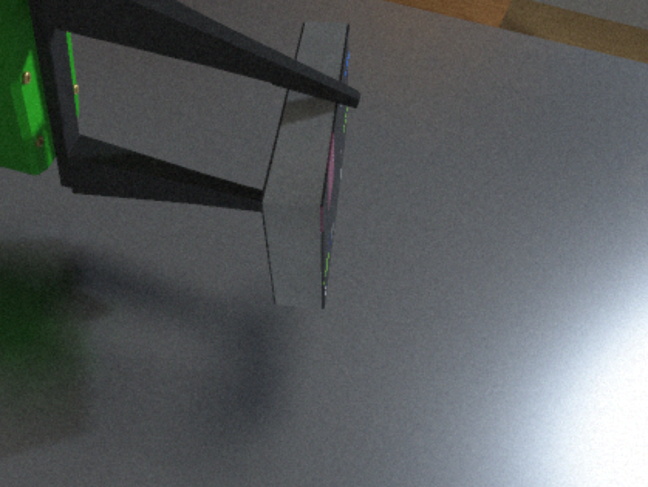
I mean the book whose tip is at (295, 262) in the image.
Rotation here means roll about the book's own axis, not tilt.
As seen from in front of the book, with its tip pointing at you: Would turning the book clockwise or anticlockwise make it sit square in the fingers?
clockwise
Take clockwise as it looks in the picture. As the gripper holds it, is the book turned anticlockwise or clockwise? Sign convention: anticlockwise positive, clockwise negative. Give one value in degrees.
+14
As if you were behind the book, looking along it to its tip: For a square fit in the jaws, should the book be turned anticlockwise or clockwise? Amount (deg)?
anticlockwise, 14°
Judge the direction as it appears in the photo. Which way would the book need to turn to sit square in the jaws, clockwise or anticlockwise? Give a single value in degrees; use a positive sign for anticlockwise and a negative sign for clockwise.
-14
